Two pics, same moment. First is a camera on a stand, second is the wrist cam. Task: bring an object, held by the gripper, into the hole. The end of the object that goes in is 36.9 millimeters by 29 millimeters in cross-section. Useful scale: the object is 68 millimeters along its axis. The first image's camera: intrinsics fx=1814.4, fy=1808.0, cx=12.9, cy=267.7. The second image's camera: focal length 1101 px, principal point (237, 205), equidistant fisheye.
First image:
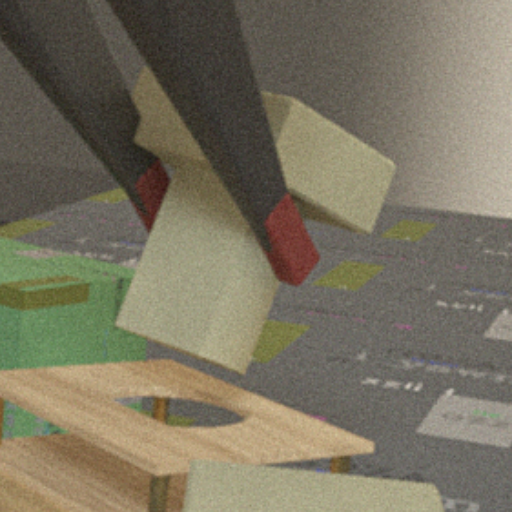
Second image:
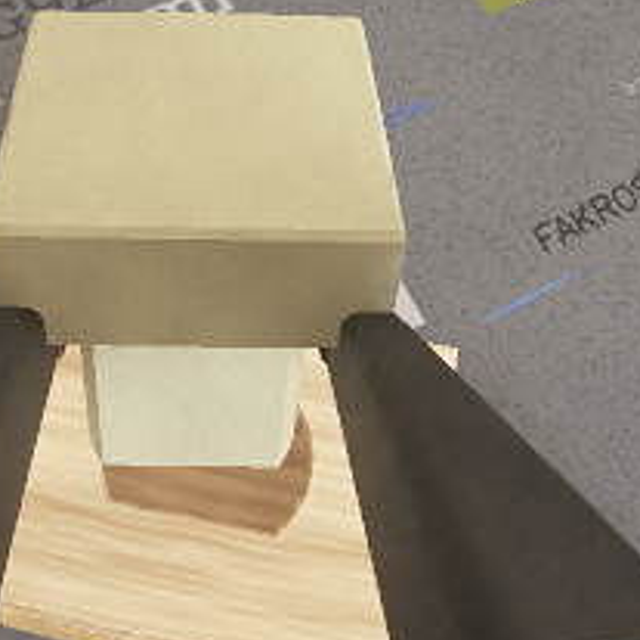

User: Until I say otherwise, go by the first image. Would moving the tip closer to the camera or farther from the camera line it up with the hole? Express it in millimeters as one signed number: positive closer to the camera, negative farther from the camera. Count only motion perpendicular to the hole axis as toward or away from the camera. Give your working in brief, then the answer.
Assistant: The first image: tip at (179, 349), hole at (172, 406)
The second image: tip at (191, 418), hole at (204, 454)
Let g be the gap along the axis, d the offset away from the first image's camera, and s the offset to the right in the first image
s ≈ 0.4 mm
In the first image it looks 15.2 mm out along the axis: 0.97 g + 0.25 d = 15.2
In the second image it looks 6.8 mm out along the axis: 0.27 g + 0.82 d + 0.51 s = 6.8
Solving: g = 14.9 mm, d = 3.2 mm
Answer: 3.2
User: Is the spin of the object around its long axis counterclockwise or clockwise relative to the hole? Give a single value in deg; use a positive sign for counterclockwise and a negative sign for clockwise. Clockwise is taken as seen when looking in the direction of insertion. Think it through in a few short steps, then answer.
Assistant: Across its tip, its midline runs from (129, 331) to (231, 368)
Matched to the hole, that would run from (139, 335) to (220, 364)
So it's rolled about 13° counterclockwise
Answer: 13
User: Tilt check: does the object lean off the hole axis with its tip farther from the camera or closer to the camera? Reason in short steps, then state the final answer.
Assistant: If it were straight, the object would be seen about 77° from end-on
It's seen about 92° from end-on
Its rear end leans 92 - 77 = 15° farther from the camera, so its tip points closer to the camera
Answer: Closer
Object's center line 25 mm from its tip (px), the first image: (213, 262)
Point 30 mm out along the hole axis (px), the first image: (182, 296)
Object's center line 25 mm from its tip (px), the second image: (192, 322)
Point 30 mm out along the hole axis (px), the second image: (196, 406)
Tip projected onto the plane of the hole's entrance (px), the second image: (195, 441)
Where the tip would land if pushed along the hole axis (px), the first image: (174, 403)
